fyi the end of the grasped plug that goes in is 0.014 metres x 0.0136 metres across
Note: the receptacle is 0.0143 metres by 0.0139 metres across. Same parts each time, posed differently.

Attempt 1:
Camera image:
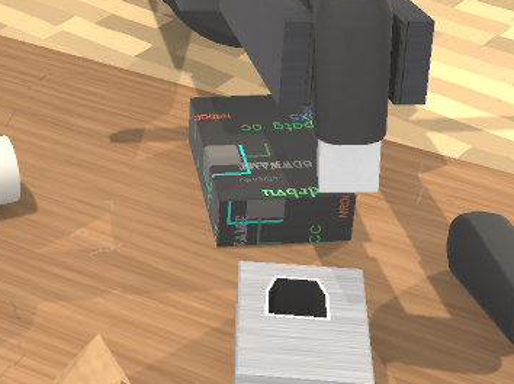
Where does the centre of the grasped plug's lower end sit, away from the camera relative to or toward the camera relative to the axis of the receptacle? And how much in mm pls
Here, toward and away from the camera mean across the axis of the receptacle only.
Away, 9.6 mm
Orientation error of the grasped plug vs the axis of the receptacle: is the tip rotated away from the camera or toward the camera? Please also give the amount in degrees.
Away, 3°
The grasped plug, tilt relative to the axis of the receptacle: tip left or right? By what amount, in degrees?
Right, 4°
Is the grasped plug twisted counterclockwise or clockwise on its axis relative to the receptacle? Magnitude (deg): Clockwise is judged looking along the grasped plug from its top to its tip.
Counterclockwise, 1°
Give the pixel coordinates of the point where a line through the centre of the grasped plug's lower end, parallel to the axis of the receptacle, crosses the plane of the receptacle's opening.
[334, 278]
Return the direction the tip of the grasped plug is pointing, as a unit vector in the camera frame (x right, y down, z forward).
[0.08, 0.84, 0.53]

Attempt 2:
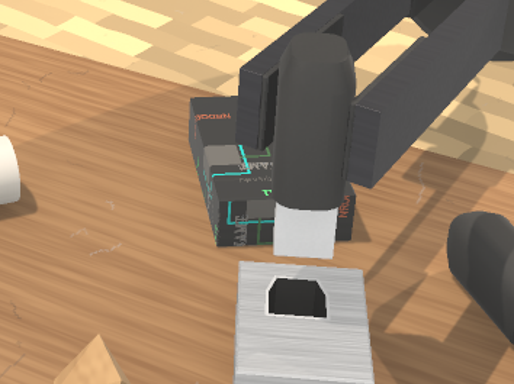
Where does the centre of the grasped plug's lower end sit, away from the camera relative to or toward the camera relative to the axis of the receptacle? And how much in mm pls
0.0 mm
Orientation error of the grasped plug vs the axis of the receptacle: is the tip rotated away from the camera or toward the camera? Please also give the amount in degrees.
0°
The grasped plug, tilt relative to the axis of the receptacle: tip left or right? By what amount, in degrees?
0°
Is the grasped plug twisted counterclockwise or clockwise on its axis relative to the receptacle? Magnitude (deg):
0°
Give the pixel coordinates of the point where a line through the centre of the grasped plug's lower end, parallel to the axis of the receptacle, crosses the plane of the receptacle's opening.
[296, 297]
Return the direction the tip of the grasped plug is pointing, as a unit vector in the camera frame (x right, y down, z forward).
[0.01, 0.87, 0.50]

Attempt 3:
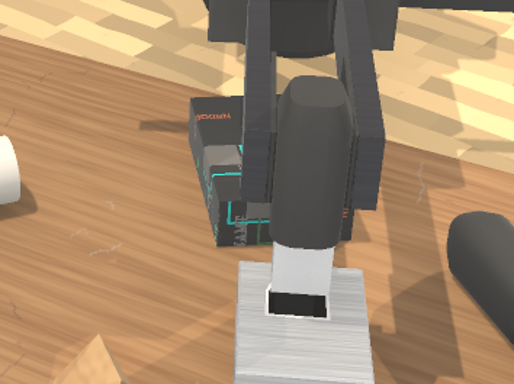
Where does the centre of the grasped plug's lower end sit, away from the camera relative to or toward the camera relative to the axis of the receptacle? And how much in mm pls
0.0 mm
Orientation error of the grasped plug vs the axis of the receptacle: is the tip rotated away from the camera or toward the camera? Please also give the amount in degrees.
0°
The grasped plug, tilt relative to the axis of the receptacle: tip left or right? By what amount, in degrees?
0°
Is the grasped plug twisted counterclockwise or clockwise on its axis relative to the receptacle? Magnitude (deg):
0°
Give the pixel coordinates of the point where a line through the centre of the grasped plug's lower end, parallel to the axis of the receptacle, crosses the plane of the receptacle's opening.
[297, 297]
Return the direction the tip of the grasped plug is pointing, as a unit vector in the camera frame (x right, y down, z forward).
[0.00, 0.87, 0.50]

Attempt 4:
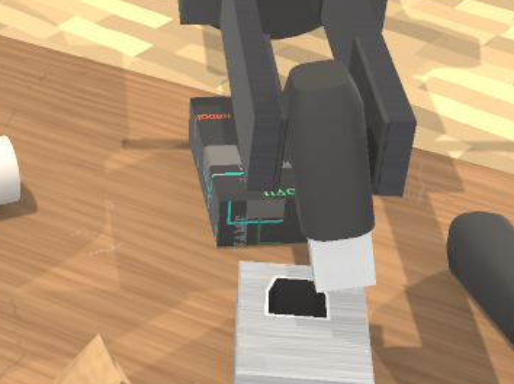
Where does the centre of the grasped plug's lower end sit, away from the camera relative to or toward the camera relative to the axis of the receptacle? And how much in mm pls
Toward, 6.1 mm
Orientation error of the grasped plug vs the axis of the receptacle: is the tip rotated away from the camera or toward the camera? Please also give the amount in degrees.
Toward, 2°
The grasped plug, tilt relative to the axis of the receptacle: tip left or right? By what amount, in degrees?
Right, 11°
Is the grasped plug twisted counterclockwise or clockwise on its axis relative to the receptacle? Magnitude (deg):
Counterclockwise, 6°
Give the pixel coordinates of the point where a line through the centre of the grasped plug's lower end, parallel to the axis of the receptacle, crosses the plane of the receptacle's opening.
[336, 318]
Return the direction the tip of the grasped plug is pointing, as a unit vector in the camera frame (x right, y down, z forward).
[0.18, 0.89, 0.42]

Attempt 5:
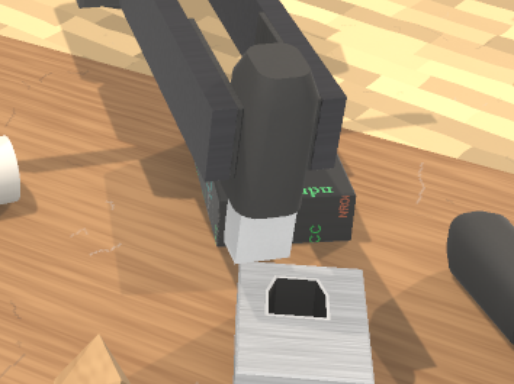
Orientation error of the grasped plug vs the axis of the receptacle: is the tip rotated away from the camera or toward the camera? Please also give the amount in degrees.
Away, 4°
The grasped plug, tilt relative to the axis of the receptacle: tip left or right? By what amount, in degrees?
Left, 3°
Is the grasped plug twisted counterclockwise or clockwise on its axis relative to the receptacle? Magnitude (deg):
Counterclockwise, 20°
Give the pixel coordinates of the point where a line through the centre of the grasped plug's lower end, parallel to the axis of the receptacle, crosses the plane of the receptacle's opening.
[248, 292]
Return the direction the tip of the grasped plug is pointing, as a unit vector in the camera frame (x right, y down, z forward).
[-0.04, 0.83, 0.56]

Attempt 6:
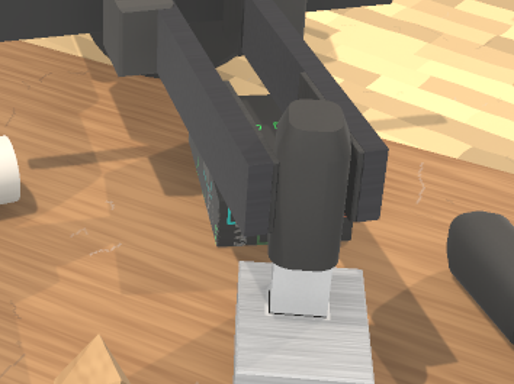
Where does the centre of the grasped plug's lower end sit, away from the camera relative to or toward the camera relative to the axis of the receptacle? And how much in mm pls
0.0 mm
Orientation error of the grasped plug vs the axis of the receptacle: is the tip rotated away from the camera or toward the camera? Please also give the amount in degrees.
0°
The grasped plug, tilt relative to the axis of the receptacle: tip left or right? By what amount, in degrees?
0°
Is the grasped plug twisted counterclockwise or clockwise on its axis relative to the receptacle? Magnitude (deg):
0°
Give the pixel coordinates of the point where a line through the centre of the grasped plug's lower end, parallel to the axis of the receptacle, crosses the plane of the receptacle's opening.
[297, 297]
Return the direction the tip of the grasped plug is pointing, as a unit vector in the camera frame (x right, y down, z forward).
[0.00, 0.87, 0.50]

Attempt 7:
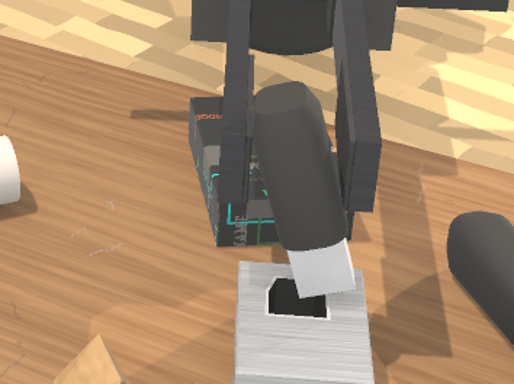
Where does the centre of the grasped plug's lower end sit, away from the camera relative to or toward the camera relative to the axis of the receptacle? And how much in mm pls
Away, 6.6 mm
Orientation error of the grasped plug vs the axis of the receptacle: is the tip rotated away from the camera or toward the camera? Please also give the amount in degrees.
0°
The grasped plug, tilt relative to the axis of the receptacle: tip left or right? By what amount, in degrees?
Right, 17°
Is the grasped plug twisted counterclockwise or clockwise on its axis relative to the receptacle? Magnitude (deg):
0°
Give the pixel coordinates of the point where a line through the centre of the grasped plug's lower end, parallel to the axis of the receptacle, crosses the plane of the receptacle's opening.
[325, 284]
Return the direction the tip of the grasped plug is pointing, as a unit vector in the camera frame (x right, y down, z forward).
[0.28, 0.86, 0.42]

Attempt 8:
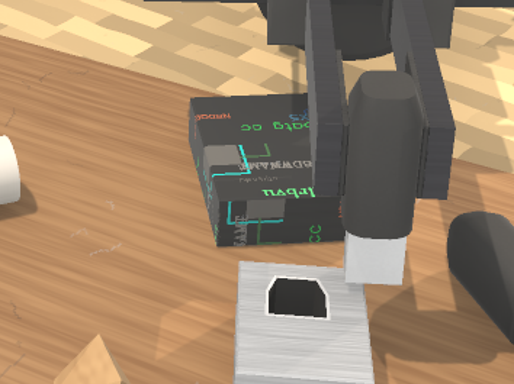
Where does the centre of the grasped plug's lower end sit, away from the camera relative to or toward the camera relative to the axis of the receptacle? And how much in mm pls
Away, 11.9 mm
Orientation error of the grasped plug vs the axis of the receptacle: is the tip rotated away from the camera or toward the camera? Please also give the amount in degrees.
Toward, 1°
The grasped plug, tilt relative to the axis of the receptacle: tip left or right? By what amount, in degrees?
Right, 2°
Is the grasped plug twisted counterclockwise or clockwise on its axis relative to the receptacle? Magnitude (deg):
0°
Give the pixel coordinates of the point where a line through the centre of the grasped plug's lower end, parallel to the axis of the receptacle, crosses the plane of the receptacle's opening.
[369, 277]
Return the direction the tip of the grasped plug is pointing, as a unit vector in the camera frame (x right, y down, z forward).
[0.03, 0.88, 0.48]
